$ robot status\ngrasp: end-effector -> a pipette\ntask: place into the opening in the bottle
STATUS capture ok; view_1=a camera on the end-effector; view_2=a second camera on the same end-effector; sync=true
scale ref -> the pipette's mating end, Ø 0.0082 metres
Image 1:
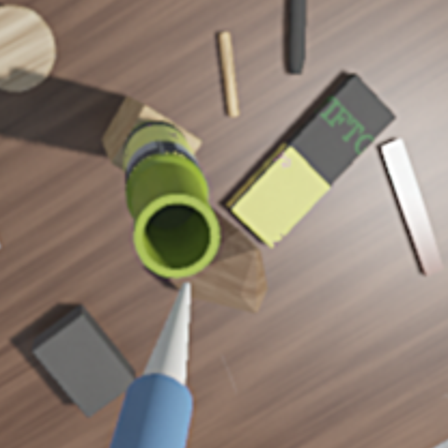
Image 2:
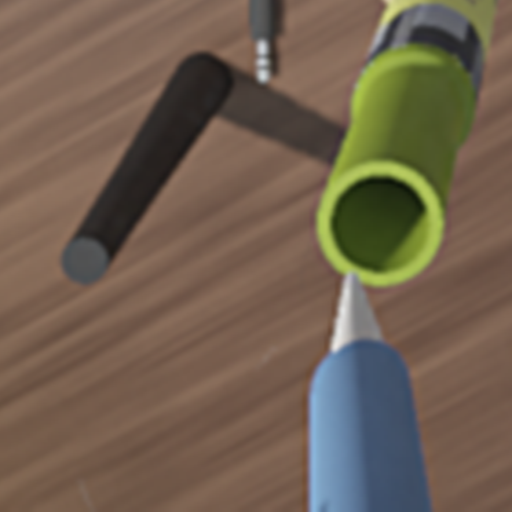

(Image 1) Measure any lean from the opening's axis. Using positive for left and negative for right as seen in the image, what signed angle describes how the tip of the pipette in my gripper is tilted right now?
-10.1°
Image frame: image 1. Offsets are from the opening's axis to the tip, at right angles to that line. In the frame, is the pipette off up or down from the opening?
down
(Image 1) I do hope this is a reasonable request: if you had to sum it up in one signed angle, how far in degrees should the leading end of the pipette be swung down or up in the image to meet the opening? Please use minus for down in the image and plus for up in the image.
-10.1°
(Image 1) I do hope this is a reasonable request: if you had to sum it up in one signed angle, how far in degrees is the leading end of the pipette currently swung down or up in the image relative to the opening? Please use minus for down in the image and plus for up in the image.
+10.1°
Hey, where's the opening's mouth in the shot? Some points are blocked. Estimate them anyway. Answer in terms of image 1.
(177, 236)
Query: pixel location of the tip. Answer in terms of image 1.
(186, 286)
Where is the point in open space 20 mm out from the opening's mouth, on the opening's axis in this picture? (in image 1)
(182, 259)
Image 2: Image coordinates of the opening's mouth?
(380, 223)
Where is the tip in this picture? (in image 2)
(352, 278)
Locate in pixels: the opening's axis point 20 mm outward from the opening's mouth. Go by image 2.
(361, 287)
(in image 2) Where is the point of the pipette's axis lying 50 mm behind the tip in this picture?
(363, 416)
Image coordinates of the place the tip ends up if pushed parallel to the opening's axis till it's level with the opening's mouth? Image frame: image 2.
(377, 197)
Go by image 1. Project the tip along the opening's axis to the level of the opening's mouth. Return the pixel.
(178, 254)
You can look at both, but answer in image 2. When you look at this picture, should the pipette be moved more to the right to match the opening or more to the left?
right
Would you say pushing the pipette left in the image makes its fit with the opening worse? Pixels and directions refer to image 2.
Yes
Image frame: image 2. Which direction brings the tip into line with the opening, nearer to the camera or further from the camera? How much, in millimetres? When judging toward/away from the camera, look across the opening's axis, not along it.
further, 3.9 mm
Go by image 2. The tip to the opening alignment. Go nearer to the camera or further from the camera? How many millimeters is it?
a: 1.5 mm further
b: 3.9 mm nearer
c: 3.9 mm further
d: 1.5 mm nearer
c
